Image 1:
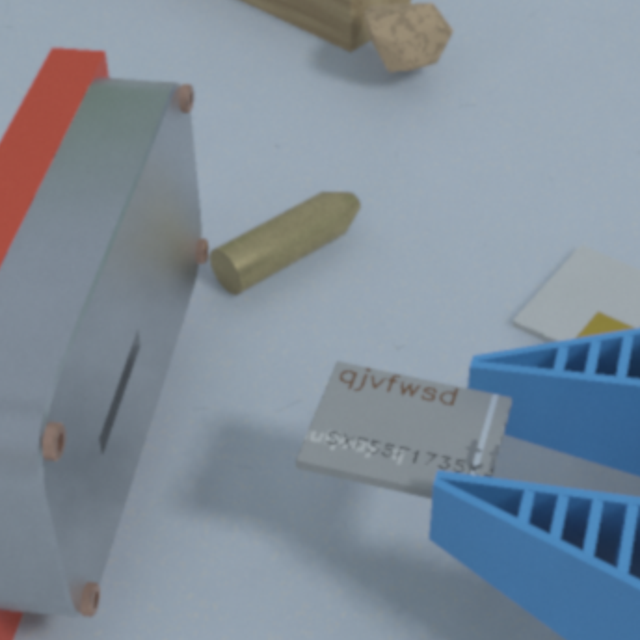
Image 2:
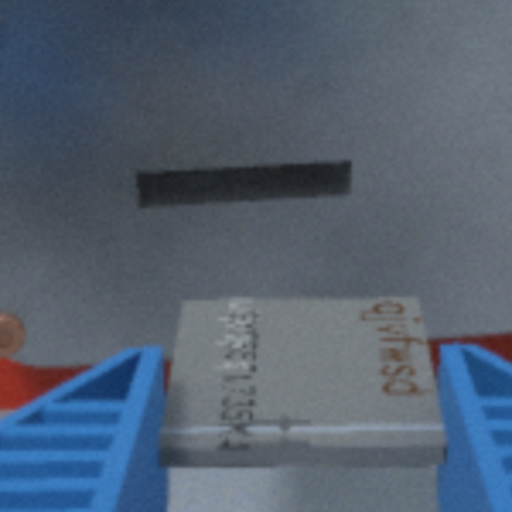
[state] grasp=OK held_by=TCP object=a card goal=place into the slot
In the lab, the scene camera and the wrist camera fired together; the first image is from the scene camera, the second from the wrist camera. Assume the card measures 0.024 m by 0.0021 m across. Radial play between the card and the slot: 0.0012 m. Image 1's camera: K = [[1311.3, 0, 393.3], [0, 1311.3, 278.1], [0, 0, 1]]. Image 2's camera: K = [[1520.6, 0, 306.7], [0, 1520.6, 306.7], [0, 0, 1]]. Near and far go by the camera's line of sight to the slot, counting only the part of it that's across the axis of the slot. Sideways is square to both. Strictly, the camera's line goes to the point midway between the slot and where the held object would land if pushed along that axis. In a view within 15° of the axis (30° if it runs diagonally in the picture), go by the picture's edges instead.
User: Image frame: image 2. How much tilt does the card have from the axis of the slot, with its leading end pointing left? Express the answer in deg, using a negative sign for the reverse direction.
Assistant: -9

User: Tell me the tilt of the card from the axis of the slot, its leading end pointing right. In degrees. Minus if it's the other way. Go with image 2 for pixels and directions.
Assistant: 9

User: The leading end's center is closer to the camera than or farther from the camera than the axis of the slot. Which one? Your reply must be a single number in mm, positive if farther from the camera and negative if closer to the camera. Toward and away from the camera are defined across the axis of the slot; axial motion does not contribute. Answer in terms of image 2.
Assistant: 3

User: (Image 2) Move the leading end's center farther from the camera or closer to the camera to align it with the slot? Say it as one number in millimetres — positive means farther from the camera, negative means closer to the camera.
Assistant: -3
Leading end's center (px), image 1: (316,412)
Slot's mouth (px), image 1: (120,390)
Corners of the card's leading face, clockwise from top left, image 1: (336,360), (336,369), (295,468), (295,460)
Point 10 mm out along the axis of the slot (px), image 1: (177,394)
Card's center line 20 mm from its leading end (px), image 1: (429,437)
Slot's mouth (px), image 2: (245,184)
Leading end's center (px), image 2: (300,307)
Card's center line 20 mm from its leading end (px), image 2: (301,393)
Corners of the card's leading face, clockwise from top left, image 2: (183,299), (418,296), (417,315), (184,318)
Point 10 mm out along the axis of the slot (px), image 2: (256,209)
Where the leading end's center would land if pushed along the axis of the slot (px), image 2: (256,205)
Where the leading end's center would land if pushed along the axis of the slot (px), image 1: (124,395)
